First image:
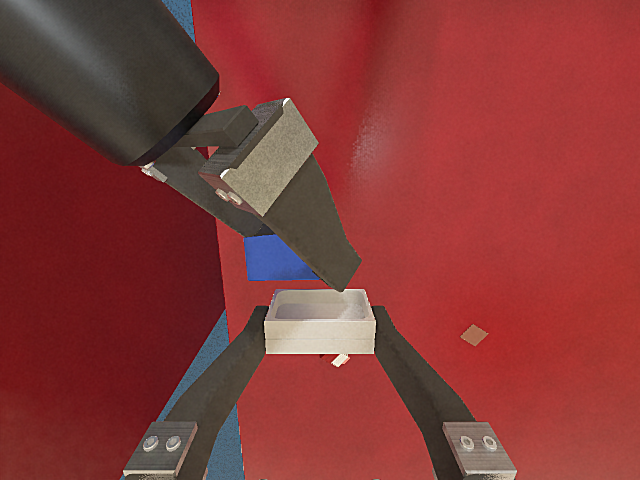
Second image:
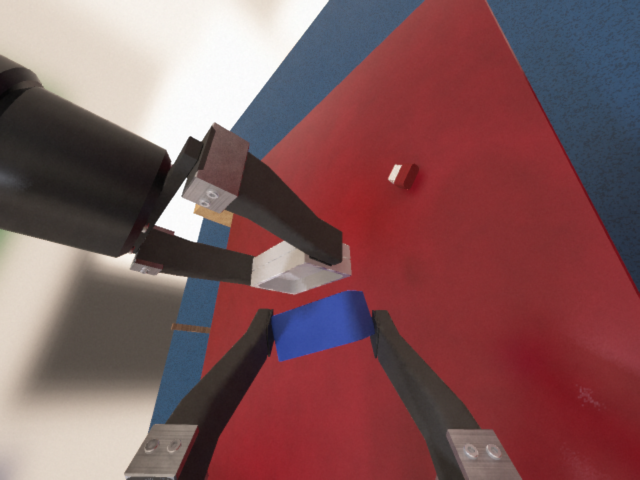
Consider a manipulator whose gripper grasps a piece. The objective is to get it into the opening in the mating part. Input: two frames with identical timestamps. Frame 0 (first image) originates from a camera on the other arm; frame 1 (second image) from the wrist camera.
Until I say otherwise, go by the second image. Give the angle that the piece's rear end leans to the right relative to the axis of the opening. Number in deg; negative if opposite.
14
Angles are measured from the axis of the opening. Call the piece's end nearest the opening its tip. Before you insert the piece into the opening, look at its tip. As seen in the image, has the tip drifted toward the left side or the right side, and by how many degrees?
The left side, 14 degrees
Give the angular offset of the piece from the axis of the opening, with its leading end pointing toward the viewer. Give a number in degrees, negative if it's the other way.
5
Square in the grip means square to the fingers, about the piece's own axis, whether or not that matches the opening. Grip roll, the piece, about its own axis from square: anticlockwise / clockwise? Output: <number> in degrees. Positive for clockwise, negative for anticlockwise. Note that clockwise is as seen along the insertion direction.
-27
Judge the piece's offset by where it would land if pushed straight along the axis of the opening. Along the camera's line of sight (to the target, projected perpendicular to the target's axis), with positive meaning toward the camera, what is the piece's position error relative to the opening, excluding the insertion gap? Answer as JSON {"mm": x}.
{"mm": 9}
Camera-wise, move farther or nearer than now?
Farther
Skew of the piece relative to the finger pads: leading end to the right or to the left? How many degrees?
left, 16 deg
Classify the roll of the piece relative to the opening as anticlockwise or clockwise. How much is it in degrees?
clockwise, 20 deg
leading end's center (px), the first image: (297, 274)
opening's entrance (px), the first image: (319, 303)
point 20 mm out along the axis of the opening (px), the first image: (319, 275)
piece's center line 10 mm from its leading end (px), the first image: (296, 259)
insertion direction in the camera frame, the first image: [0.00, 0.96, 0.28]
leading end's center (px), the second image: (316, 304)
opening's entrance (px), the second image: (298, 281)
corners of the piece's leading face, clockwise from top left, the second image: (266, 318), (347, 289), (364, 291), (294, 314)
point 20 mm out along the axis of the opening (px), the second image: (298, 309)
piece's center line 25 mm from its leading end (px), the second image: (327, 342)
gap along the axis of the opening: 19 mm
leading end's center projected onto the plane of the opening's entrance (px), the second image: (316, 277)
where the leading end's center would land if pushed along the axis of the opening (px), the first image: (298, 299)
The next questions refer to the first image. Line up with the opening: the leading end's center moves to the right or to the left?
right
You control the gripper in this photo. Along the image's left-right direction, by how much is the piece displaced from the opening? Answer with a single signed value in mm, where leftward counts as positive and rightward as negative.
+15 mm
